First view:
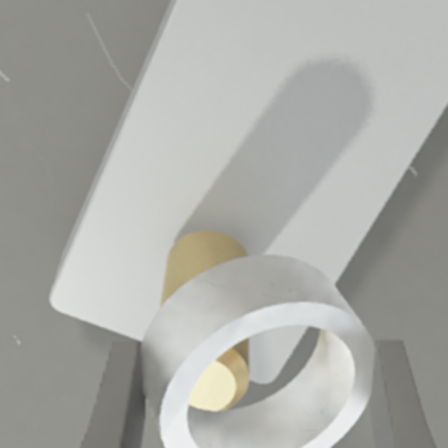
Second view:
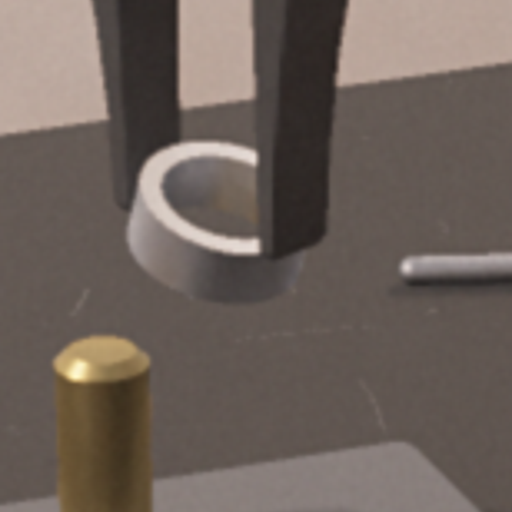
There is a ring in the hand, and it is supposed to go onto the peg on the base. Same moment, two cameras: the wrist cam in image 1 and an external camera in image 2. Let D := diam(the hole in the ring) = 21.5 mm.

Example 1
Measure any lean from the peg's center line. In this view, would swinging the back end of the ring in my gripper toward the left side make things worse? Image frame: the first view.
No
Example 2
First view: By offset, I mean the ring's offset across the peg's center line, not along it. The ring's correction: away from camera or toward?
Away from the camera.
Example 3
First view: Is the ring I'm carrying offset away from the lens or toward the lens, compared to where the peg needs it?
It's offset toward the lens.
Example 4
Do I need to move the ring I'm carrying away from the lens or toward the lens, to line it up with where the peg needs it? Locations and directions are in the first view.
I need to move it away from the lens.
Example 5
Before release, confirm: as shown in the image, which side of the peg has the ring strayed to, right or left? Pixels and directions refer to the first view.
Right
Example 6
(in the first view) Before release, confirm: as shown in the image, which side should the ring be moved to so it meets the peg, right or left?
Left
